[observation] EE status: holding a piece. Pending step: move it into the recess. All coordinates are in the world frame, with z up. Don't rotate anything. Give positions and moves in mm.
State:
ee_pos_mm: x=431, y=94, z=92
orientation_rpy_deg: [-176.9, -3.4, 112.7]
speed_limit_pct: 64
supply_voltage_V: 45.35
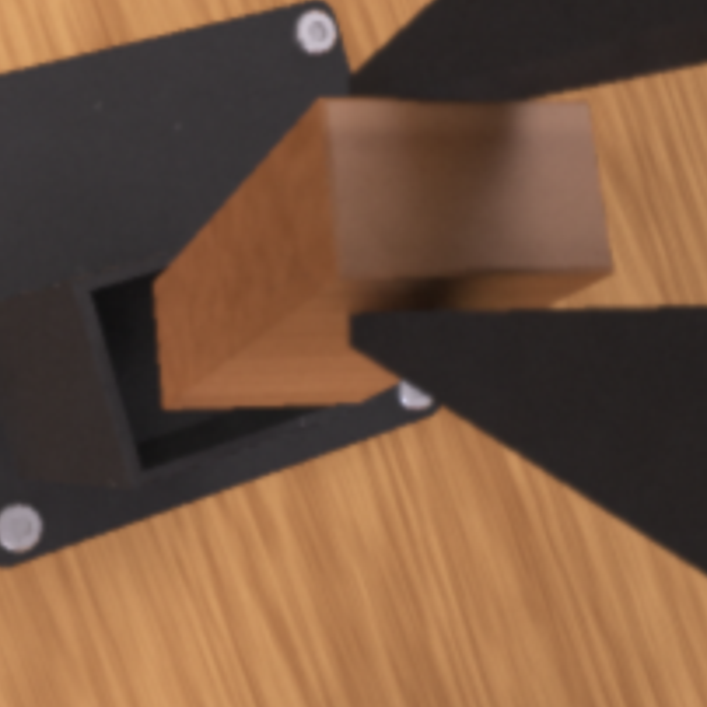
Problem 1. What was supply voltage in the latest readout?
45.35 V
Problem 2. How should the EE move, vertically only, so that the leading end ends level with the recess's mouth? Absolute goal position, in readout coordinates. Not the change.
x=431, y=94, z=82
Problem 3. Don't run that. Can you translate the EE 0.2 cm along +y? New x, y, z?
x=431, y=96, z=92
